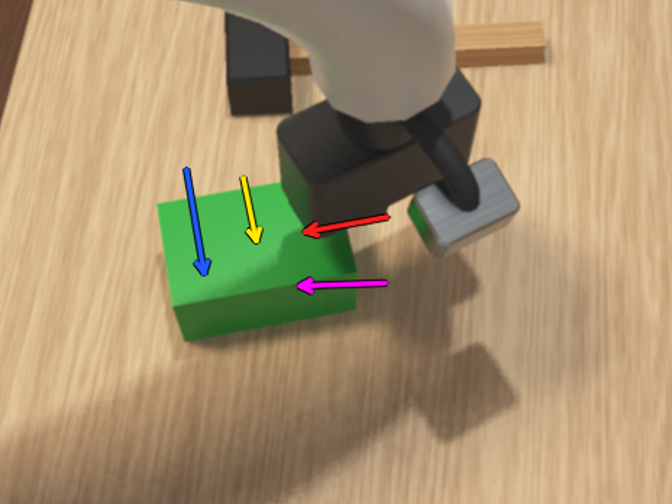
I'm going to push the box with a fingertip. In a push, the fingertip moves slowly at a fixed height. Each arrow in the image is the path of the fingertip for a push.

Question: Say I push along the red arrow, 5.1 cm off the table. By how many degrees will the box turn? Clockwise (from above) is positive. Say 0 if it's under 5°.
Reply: 0

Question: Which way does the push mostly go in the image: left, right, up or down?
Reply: left
